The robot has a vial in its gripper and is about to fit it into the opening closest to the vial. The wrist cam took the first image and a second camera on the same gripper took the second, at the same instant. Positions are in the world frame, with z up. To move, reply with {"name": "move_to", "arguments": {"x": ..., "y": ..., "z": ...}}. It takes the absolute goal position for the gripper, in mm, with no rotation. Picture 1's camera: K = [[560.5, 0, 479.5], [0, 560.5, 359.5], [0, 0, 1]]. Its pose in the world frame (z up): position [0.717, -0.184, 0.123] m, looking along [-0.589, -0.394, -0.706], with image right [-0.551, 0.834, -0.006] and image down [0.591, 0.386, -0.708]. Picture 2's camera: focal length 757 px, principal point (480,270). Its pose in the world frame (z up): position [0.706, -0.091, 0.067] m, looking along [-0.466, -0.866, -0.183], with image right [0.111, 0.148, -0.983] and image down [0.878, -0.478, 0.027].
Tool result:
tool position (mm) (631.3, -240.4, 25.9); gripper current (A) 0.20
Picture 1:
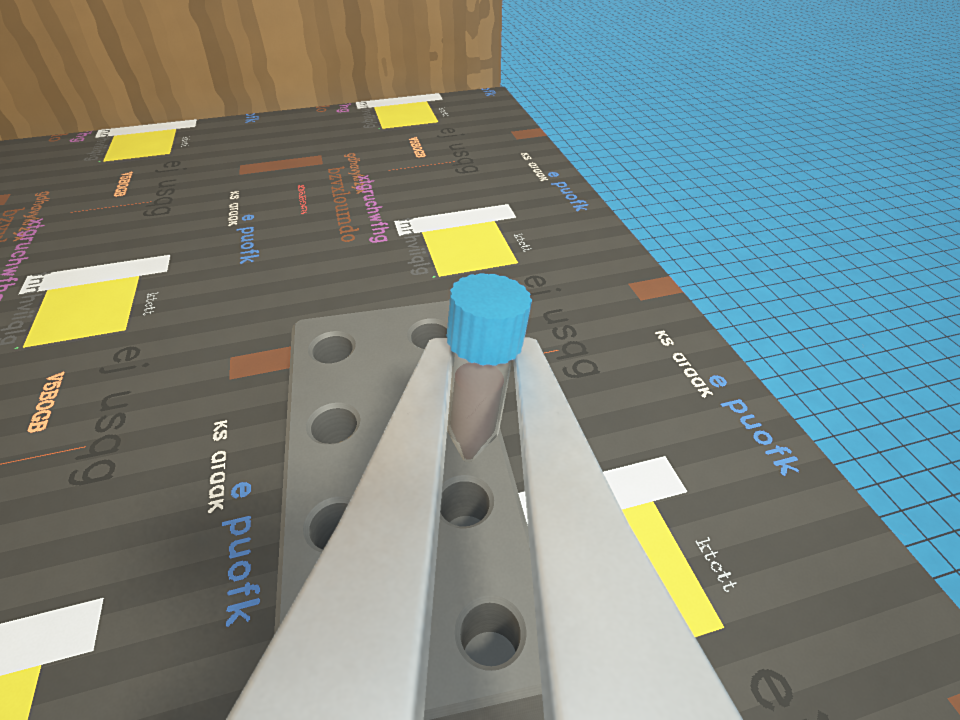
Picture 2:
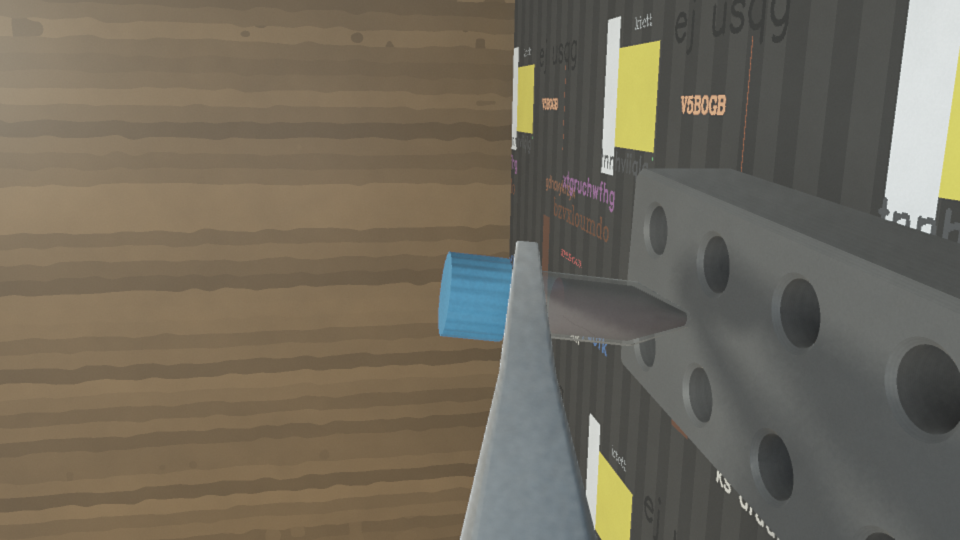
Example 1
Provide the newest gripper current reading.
0.20 A
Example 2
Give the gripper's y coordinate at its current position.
-240.4
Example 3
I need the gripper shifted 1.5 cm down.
{"name": "move_to", "arguments": {"x": 631.3, "y": -240.4, "z": 10.9}}
